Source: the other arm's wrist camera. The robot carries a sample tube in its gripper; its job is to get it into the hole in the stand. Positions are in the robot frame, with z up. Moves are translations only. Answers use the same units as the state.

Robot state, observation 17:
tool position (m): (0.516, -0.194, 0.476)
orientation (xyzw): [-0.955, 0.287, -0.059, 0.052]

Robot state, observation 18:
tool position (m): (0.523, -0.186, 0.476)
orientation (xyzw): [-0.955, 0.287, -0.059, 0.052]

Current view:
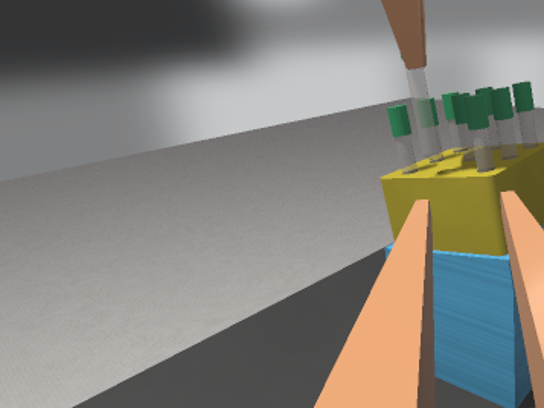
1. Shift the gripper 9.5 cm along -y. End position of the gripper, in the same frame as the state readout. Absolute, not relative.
(0.523, -0.281, 0.476)
